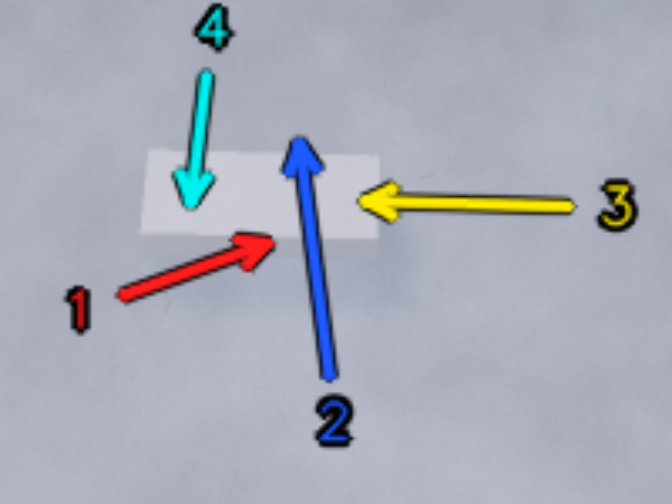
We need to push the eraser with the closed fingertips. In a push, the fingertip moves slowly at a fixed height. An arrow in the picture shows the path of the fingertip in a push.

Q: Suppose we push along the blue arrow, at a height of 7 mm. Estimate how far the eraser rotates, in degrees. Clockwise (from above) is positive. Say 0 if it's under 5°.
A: -59
